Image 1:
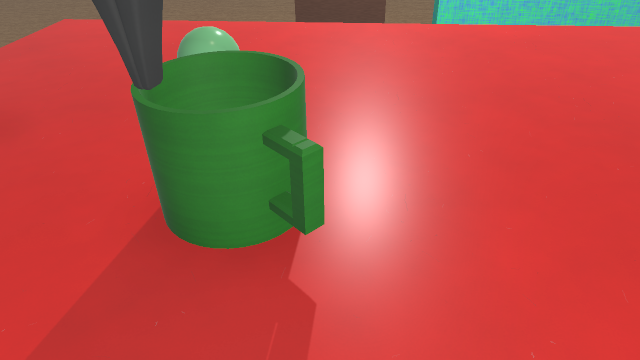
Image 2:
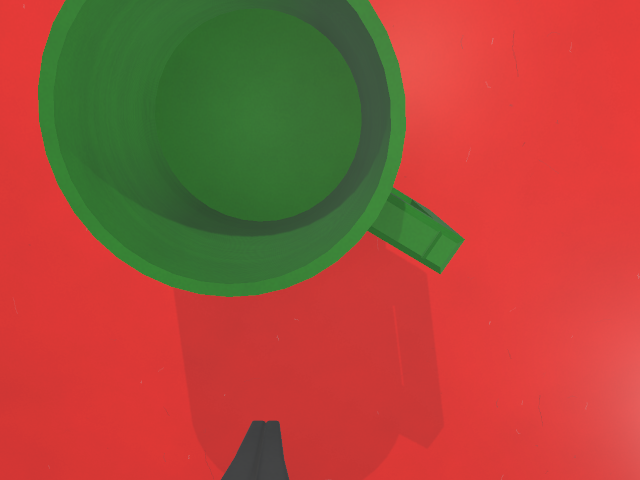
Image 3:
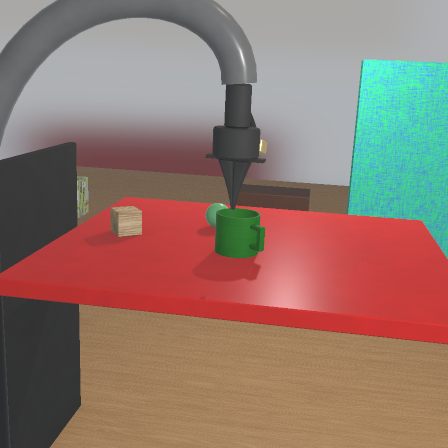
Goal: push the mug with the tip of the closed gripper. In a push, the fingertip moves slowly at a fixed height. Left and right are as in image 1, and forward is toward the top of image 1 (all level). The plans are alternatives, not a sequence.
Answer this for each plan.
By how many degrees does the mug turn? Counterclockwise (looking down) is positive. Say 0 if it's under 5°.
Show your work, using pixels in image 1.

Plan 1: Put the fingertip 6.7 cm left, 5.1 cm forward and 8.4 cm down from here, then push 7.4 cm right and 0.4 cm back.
Center of mass: (236, 158)
Path: (92, 197) to (225, 199)
Looking along the push, its line passes 1.6 cm right of the center of mass.
Pushing on the right turns it counterclockwise.
Answer: 21

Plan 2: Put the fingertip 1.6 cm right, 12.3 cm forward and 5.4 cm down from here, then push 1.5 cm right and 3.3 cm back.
Center of mass: (236, 158)
Path: (253, 91) to (273, 113)
Looking along the push, its line passes 2.9 cm left of the center of mass.
Pushing on the left turns it clockwise.
Answer: -18

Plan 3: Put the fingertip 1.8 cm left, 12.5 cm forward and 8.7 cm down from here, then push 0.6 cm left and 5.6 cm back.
Center of mass: (236, 158)
Path: (209, 137) to (180, 182)
Looking along the push, its line passes 3.7 cm right of the center of mass.
Pushing on the right turns it counterclockwise.
Answer: 37

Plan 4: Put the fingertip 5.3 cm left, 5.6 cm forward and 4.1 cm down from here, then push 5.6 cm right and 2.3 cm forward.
Center of mass: (236, 158)
Path: (98, 121) to (218, 101)
Looking along the push, its line passes 1.9 cm left of the center of mass.
Pushing on the left turns it clockwise.
Answer: -28
